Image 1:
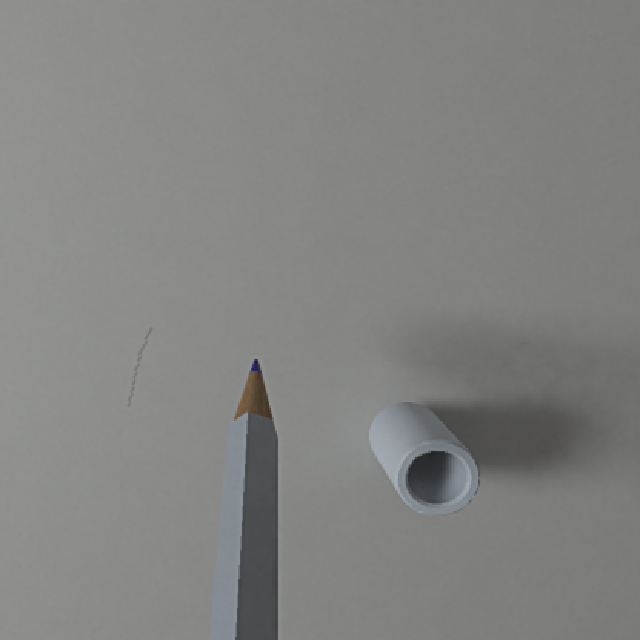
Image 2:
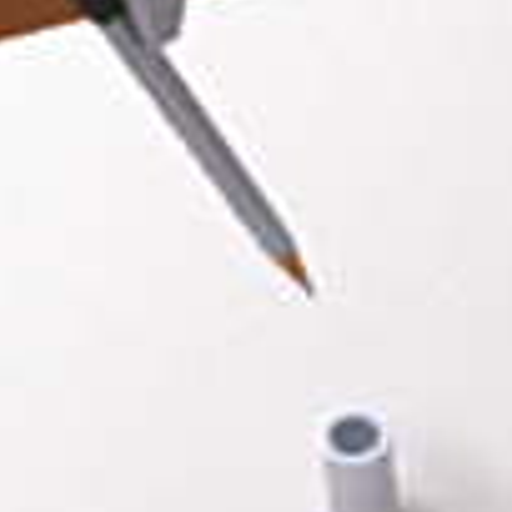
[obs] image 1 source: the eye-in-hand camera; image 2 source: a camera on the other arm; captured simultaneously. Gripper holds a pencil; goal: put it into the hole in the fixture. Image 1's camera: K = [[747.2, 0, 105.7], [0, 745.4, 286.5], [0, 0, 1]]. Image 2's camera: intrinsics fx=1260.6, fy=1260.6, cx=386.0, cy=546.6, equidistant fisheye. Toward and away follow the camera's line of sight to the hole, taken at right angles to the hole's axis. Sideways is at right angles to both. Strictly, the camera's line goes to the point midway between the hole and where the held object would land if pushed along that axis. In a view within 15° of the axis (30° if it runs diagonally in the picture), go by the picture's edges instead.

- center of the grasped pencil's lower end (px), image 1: [256, 360]
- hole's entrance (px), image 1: [438, 478]
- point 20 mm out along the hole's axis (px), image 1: [473, 526]
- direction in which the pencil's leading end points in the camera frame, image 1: [0.19, -0.49, 0.85]
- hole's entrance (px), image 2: [354, 434]
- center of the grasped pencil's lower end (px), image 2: [314, 297]
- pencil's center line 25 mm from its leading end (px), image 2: [272, 238]
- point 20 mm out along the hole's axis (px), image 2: [348, 372]
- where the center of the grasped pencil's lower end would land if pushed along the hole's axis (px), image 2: [315, 301]
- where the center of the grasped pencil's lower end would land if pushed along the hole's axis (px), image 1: [255, 359]
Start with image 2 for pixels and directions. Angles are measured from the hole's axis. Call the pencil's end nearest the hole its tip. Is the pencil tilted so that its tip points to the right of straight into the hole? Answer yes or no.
yes
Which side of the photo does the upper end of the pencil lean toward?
The left.
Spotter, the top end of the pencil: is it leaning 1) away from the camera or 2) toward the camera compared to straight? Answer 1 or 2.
2
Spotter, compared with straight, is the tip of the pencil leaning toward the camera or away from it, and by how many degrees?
Away from the camera, 9°
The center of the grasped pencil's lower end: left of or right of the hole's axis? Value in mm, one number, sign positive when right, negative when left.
-5.7
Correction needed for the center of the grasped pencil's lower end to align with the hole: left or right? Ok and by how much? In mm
5.7 mm right
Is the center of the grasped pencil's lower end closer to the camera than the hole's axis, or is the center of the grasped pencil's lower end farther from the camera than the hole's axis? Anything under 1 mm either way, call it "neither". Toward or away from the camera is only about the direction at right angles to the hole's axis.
farther
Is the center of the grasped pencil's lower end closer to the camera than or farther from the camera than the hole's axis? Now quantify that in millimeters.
44.4 mm farther
